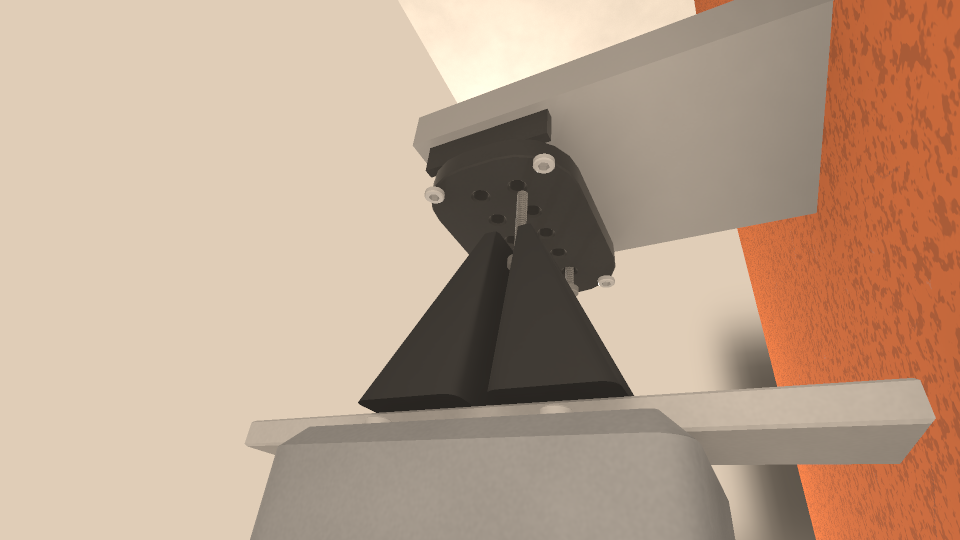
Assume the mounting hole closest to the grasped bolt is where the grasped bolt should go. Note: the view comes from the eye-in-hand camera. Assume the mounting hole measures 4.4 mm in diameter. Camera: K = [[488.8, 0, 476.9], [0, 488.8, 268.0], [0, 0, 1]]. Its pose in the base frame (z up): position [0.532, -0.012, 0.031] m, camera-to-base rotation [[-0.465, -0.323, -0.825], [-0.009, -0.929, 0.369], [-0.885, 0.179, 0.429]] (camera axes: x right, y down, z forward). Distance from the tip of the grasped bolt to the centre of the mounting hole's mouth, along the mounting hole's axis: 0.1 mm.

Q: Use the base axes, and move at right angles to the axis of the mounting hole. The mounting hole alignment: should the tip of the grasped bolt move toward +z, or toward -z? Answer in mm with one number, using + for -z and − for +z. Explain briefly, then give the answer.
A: Move to the right ≈ -1.6 mm, along [-0.42, -0.09, -0.90]
Move away from the viewer ≈ -2.4 mm, along [-0.88, -0.20, 0.43]
z: -1.6 × -0.9 + -2.4 × 0.43 = 0.4 mm
Answer: -0.4
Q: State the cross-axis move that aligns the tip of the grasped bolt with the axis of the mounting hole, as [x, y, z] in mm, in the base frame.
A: [2.8, 0.6, 0.4]
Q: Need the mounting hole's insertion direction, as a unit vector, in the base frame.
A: [-0.22, 0.98, 0.00]
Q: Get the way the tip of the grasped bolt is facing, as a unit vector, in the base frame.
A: [-0.22, 0.98, 0.00]
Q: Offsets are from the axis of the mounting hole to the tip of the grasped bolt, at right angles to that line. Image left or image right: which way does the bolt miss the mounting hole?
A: Image right
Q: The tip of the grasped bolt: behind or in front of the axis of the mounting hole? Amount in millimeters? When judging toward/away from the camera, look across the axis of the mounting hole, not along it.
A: Behind, 2.4 mm
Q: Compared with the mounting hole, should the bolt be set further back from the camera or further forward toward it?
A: Further forward
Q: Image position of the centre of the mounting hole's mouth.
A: (517, 187)
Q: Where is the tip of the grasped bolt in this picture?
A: (522, 193)
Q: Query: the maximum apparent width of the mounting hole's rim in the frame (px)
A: 16 px
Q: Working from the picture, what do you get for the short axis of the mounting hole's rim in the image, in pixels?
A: 11 px
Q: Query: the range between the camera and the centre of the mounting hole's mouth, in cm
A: 13.3 cm
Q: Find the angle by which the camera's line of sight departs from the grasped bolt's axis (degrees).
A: 48°
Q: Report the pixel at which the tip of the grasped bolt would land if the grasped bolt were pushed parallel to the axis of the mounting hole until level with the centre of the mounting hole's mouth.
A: (522, 193)
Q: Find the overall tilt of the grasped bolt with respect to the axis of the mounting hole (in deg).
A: 0°
